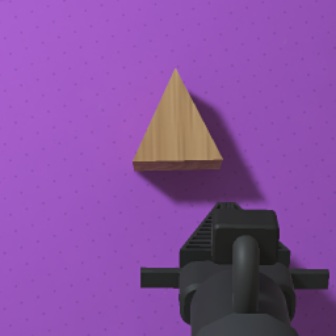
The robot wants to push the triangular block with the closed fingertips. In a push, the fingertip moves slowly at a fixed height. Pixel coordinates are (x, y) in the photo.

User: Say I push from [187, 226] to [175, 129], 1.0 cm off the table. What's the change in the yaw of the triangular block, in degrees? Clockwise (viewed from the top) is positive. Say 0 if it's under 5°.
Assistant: 0
